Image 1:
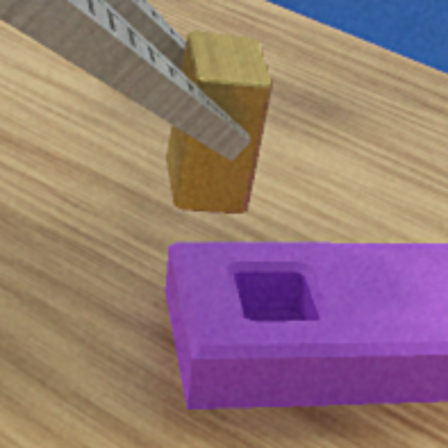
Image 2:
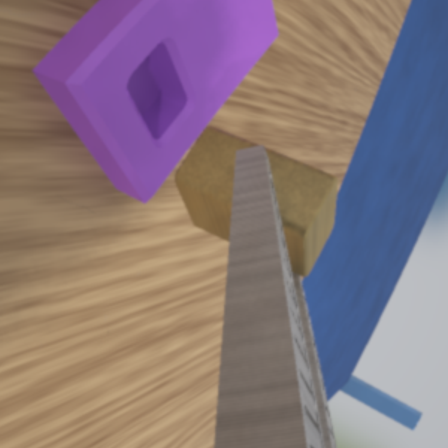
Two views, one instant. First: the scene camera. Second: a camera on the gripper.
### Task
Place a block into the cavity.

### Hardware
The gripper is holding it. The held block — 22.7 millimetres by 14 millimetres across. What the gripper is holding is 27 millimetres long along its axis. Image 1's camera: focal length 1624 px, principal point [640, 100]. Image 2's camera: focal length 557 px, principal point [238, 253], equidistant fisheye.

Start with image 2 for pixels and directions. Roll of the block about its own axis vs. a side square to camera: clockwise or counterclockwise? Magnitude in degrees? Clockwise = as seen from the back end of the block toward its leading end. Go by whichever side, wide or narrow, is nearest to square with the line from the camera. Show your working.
Across its leading end, its midline runs from [184, 203] to [216, 153]
Square to the camera, that would run from [188, 207] to [213, 148]
So it's rolled about 23° clockwise
So: 23 degrees clockwise
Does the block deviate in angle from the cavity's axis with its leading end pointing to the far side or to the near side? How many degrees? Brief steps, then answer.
Leading end at [200, 177]
20 mm back along its center line: [287, 215]
If it were straight, that would be at [283, 217]
The difference has a component of 3.7 px to the far side
At about 1.73 px/mm, that's 3.7 / 1.73 = 2.1 mm
Its back end leans asin(2.1 / 20) = 6° that way, so its leading end points to the near side
So: 6 degrees to the near side
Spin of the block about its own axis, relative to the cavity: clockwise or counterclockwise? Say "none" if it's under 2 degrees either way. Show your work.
Across its leading end, its midline runs from [184, 203] to [216, 153]
Matched to the cavity, that would run from [184, 203] to [216, 153]
So it's rolled about 0°
So: none
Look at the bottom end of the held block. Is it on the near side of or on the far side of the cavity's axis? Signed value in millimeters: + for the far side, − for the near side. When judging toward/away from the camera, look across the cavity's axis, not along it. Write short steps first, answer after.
Image 2: leading end at [200, 177], cavity at [164, 94]
Image 1: leading end at [206, 184], cavity at [276, 290]
Let g be the gap along the axis, d the offset away from image 2's camera, and s the offset downward in image 2
s ≈ 13.7 mm
In image 2 it looks 13.2 mm out along the axis: 0.81 g + 0.58 d - 0.04 s = 13.2
In image 1 it looks 19.2 mm out along the axis: 0.89 g - 0.36 d - 0.27 s = 19.2
Solving: g = 22.6 mm, d = -7.8 mm
So: -7.8
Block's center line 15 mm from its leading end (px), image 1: [218, 115]
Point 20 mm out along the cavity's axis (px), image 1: [286, 199]
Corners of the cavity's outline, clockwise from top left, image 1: [232, 264], [303, 264], [322, 316], [247, 317]
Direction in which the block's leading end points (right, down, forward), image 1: [-0.26, 0.90, 0.36]
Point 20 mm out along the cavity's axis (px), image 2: [233, 121]
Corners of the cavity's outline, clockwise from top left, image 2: [168, 40], [194, 103], [160, 145], [128, 84]
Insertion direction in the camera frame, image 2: [-0.82, -0.43, 0.37]
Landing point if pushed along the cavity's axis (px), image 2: [122, 141]
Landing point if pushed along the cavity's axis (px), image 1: [196, 288]
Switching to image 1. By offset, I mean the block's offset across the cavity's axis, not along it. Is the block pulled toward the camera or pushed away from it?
pulled
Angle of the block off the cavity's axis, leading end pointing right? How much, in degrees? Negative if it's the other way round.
-5
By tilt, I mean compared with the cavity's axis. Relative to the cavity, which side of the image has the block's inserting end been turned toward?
Left
